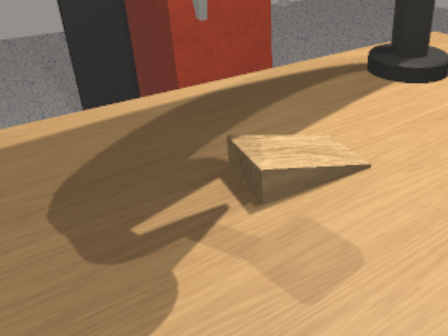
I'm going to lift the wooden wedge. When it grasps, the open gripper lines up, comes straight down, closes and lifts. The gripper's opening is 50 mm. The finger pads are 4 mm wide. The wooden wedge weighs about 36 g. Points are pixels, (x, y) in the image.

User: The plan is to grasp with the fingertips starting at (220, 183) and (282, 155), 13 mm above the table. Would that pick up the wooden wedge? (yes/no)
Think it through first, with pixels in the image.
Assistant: Way in: a finger hits the wooden wedge at (281, 149).
Answer: no
